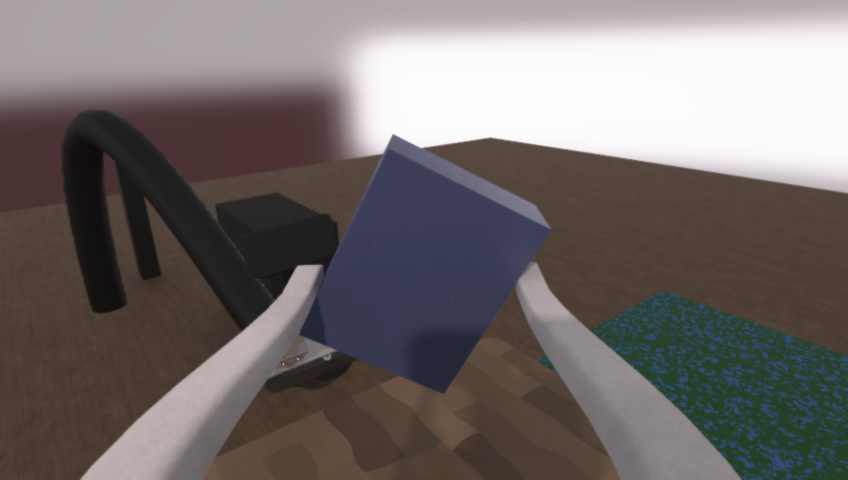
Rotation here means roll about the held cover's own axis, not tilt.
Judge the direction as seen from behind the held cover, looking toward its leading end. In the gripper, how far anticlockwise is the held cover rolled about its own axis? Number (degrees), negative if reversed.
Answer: -28.0
